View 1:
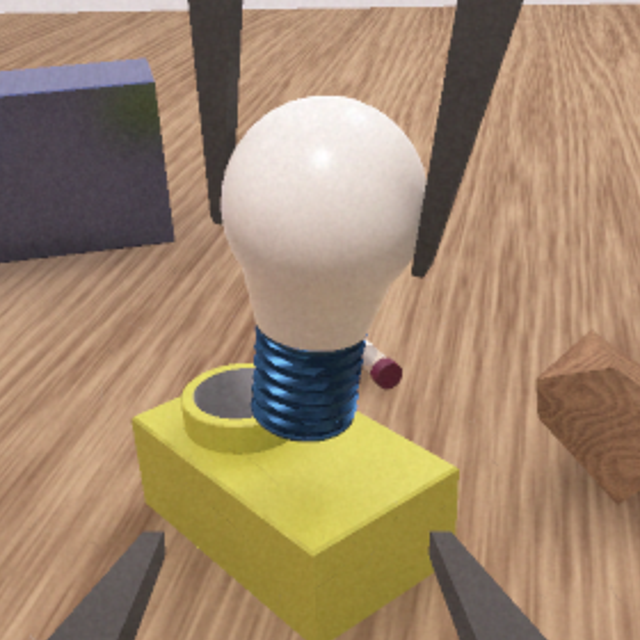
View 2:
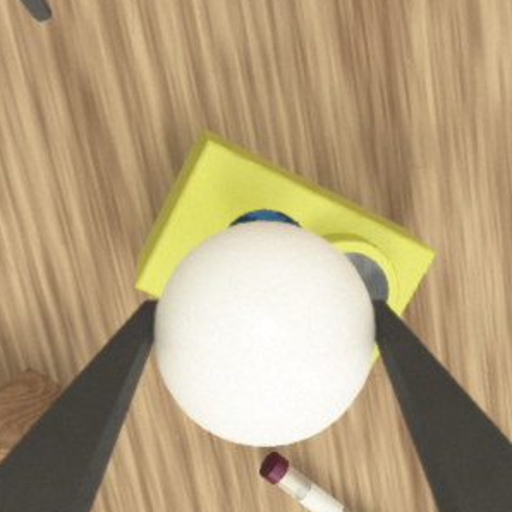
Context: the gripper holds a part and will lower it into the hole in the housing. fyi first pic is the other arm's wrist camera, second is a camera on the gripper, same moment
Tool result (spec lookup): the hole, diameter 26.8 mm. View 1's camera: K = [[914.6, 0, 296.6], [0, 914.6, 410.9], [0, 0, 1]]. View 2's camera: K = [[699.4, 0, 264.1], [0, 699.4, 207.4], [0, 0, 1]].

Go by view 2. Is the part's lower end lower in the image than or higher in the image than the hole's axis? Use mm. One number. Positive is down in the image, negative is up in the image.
-16
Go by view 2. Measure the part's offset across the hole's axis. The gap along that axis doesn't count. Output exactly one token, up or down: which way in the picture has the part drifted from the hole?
up
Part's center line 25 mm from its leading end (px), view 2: (264, 283)
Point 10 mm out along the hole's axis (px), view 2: (354, 307)
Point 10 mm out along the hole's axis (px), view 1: (239, 360)
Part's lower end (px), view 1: (302, 412)
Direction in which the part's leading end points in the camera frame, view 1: [-0.08, 0.80, 0.59]
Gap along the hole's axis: 9 mm
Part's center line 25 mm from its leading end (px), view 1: (312, 323)
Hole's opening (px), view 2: (345, 295)
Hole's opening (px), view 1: (242, 392)
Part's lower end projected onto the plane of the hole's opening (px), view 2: (260, 244)
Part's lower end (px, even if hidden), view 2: (264, 253)
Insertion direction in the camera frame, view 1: [0.05, 0.84, 0.53]
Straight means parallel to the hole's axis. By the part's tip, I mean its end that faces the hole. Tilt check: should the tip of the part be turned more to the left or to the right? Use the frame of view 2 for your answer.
left
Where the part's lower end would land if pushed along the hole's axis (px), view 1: (304, 441)
